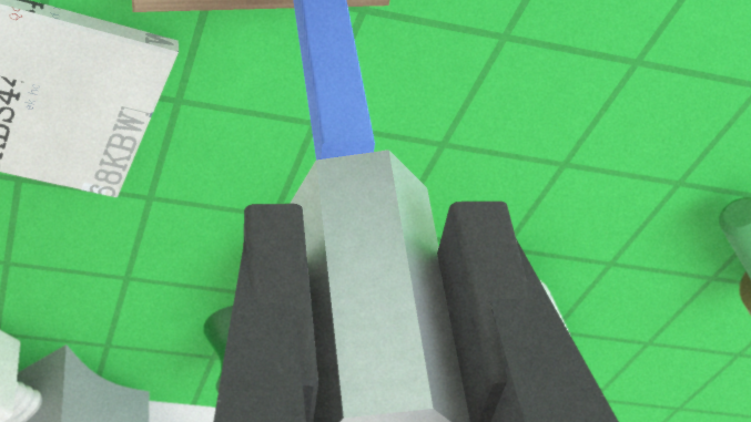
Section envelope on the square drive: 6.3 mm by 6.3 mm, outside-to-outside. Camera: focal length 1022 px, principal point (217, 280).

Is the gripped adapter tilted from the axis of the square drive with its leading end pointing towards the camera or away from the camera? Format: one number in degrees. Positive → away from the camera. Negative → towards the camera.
0

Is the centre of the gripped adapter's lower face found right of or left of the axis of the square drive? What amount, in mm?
0.5 mm right

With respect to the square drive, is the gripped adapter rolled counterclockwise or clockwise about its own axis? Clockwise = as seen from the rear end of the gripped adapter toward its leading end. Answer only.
counterclockwise

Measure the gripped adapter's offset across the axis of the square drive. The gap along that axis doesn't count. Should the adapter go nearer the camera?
No

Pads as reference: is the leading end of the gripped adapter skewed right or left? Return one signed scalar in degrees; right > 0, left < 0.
0

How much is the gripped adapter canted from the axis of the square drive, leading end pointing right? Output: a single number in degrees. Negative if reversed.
1
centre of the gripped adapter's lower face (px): (356, 195)
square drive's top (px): (346, 160)
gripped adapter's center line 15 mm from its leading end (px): (371, 299)
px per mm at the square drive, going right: 8.3
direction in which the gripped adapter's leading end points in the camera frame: [-0.02, -0.78, 0.62]
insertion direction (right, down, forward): [-0.04, -0.78, 0.63]
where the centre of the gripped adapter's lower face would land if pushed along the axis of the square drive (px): (347, 141)
